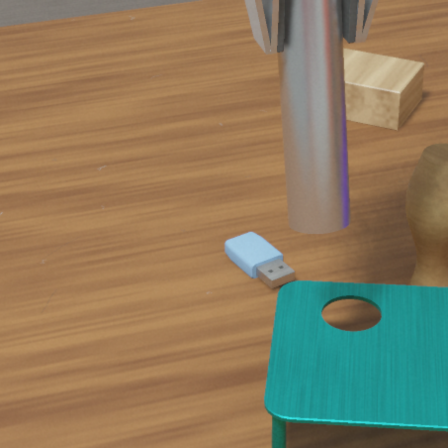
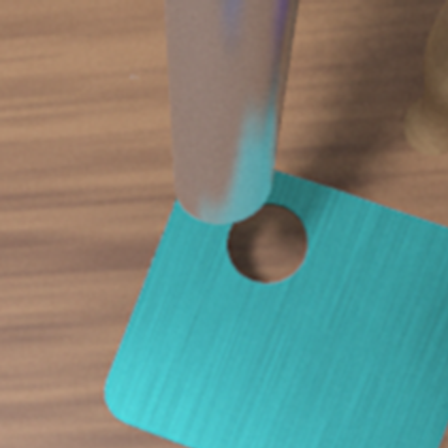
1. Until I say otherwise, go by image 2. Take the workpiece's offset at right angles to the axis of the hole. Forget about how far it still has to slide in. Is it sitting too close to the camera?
Yes

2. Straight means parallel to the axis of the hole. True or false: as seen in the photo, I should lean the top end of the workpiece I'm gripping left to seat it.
False

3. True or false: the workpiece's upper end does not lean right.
true

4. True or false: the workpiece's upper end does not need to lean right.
false

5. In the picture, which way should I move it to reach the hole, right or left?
right

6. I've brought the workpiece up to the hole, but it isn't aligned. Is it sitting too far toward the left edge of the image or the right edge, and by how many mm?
The left edge, 13.6 mm

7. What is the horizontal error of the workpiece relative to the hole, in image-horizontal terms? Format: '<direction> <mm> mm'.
left 13.6 mm

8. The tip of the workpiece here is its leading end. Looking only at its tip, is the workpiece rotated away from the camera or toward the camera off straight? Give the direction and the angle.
Toward the camera, 11°

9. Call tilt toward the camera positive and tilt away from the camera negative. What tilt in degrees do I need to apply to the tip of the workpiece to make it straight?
-11°
